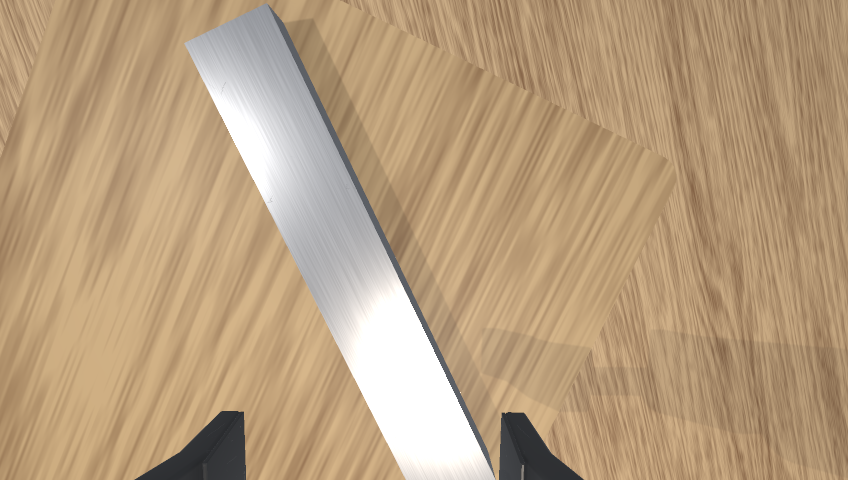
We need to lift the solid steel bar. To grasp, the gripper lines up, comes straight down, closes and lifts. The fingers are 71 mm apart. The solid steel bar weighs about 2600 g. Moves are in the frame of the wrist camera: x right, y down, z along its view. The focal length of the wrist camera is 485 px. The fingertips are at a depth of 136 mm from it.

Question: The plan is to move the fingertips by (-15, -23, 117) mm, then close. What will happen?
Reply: It slips out of the fingers as they lift.

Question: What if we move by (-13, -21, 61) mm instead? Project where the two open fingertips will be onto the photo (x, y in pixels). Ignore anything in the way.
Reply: (268, 330) and (443, 331)

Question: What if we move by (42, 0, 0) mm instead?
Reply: (398, 448) and (650, 448)

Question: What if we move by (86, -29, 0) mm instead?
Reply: (554, 343) and (804, 345)
